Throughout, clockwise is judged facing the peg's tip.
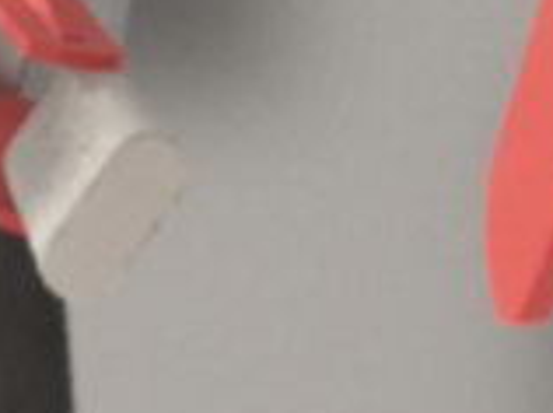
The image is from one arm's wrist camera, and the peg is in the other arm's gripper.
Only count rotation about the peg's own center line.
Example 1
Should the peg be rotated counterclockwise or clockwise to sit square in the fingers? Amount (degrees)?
25.7° counterclockwise
